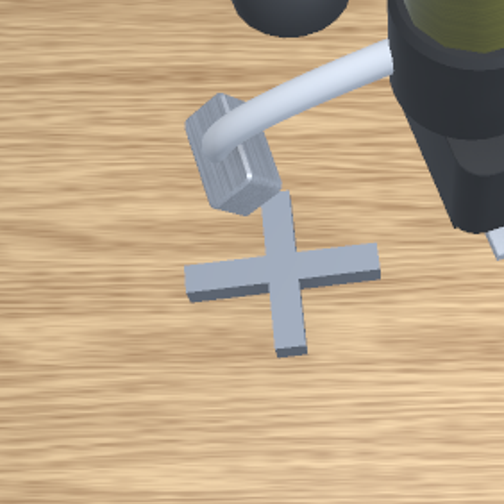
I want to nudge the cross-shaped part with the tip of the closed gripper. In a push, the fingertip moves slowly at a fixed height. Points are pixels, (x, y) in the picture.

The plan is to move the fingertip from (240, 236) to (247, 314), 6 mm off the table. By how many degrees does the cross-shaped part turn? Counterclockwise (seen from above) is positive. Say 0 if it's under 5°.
38
